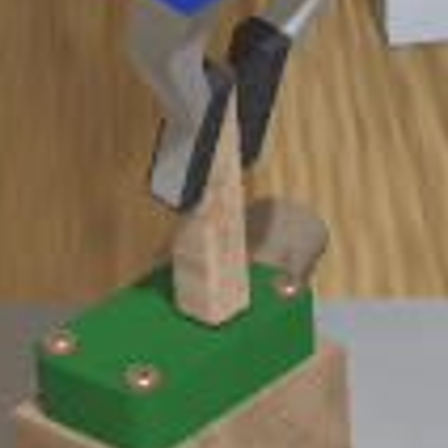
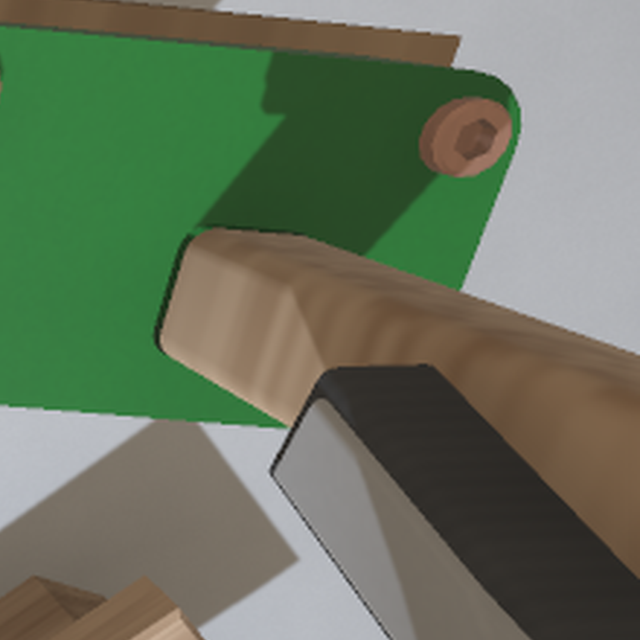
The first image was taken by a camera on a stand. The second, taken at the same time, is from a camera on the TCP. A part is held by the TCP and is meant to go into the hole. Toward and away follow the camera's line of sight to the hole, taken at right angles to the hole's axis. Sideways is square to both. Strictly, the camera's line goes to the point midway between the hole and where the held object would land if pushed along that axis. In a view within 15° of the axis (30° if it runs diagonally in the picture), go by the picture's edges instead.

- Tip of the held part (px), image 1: (213,308)
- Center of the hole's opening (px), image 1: (213,309)
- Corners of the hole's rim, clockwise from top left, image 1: (170,313), (210,288), (256,305), (216,331)
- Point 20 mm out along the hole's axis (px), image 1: (206,222)
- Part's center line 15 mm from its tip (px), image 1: (208,243)
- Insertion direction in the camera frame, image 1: [0.09, 0.95, 0.29]
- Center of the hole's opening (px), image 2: (232,295)
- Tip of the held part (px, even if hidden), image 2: (233,296)
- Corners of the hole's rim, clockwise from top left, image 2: (186,221), (322,233), (277,365), (146,354)
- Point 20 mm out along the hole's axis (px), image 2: (384,367)
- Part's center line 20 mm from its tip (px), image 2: (389,368)
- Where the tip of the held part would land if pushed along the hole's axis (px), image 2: (232,295)
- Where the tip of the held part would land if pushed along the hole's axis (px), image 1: (213,309)

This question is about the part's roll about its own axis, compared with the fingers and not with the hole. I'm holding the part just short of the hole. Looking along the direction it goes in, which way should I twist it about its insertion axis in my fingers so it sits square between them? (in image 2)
Counterclockwise

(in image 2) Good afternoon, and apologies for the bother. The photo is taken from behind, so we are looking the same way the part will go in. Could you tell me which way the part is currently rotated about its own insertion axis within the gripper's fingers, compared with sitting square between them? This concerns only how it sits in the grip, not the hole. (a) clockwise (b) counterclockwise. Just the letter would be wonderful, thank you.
a

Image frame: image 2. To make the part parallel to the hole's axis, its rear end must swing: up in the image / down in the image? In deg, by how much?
0°

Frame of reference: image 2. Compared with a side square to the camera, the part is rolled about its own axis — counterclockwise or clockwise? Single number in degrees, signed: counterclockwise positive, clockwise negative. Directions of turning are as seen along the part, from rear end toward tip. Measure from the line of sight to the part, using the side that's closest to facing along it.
18

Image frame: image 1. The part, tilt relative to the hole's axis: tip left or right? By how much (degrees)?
0°

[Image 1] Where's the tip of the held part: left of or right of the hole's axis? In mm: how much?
0.0 mm
